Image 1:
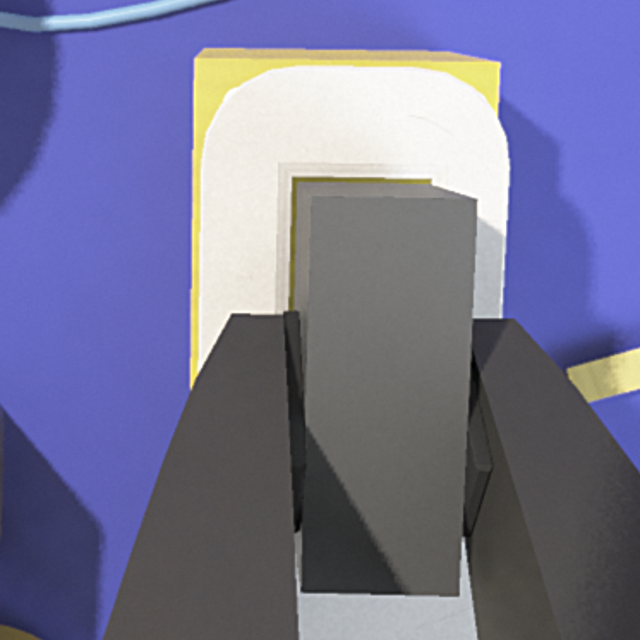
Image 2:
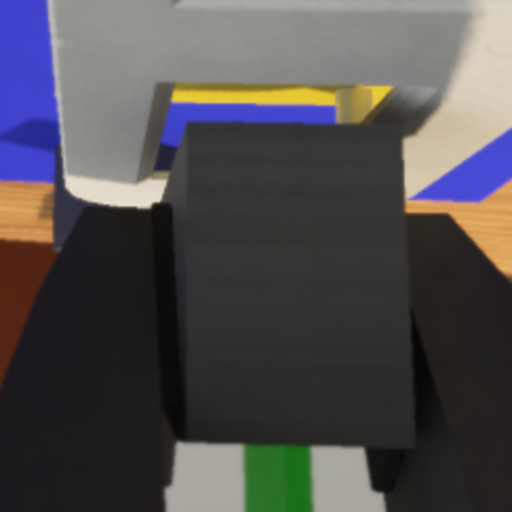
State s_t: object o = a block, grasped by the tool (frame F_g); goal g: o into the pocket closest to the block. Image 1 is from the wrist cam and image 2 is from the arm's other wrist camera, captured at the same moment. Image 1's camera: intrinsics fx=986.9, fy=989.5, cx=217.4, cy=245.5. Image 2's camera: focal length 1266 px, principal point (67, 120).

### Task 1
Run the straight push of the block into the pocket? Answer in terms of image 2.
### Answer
Yes. It's lined up and straight, so guide it straight in.

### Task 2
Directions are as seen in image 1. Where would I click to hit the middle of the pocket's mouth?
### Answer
(357, 344)

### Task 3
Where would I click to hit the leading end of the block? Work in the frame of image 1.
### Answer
(358, 348)

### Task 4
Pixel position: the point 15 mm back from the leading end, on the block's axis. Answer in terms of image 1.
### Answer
(372, 374)

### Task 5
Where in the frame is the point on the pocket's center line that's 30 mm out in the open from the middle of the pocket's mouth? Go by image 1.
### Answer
(388, 402)

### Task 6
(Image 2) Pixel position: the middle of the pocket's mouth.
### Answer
(257, 149)

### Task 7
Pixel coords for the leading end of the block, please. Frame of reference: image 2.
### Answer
(258, 174)

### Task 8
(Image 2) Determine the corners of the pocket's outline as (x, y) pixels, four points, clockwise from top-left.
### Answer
(177, 88), (410, 92), (313, 192), (150, 189)

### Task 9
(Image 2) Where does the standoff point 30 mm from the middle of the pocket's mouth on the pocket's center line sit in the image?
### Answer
(261, 443)

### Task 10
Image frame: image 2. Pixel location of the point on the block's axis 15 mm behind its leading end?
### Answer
(260, 318)

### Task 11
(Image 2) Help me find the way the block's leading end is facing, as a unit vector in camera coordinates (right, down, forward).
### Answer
[0.02, -0.97, 0.23]

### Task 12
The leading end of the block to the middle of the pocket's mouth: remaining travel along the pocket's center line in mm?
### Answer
2.6 mm

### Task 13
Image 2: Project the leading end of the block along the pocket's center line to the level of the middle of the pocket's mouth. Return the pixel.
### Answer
(258, 149)

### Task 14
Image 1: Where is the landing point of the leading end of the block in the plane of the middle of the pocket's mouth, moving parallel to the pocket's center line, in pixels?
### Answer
(356, 343)
